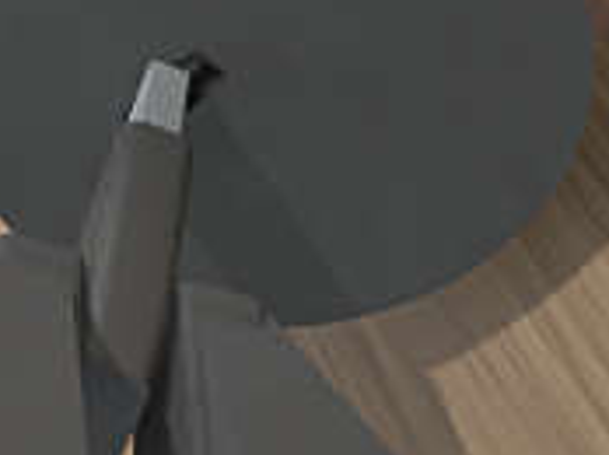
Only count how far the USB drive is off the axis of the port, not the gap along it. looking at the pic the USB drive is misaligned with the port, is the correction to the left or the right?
to the right
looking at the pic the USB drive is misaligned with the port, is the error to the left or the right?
to the left
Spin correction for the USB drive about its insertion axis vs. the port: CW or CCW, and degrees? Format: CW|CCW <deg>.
CW 20
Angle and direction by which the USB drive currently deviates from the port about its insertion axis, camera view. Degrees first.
20° counterclockwise
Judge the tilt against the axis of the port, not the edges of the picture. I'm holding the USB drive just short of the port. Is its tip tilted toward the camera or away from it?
Away from the camera.
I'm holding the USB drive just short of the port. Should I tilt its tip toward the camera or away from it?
Toward the camera.
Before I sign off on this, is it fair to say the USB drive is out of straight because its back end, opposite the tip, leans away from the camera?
No
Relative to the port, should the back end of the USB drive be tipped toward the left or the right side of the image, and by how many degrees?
Toward the right side, 6 degrees
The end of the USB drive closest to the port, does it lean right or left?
It leans right.
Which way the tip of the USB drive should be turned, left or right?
It should be turned to the left.
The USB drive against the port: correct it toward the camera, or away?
toward the camera
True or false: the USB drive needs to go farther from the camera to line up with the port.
False
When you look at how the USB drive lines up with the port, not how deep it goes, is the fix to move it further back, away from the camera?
No
